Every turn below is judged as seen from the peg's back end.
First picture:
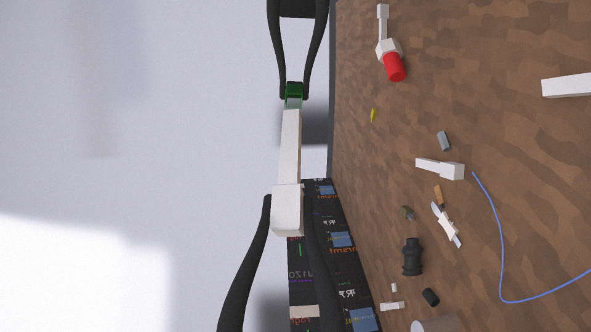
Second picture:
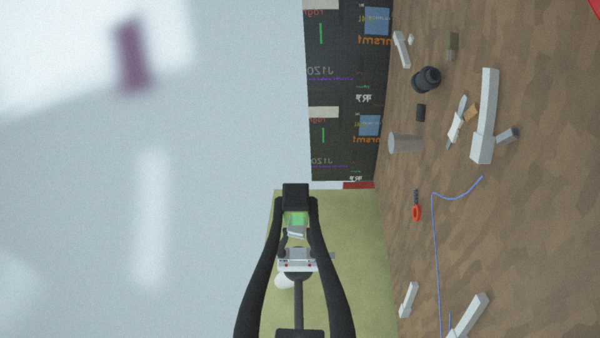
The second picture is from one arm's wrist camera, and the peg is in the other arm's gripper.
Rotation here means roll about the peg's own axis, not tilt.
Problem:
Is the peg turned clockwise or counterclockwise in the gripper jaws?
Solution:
counterclockwise
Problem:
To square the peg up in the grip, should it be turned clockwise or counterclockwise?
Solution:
clockwise
